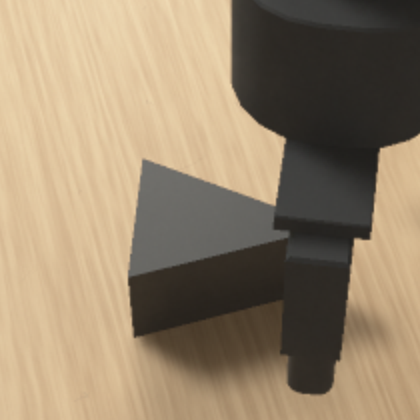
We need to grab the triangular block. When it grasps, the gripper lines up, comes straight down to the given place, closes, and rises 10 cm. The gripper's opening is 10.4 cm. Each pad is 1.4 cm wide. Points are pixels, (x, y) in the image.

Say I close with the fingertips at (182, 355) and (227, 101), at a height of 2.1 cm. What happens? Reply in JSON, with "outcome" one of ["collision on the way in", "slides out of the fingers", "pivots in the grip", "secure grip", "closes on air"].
{"outcome": "secure grip"}
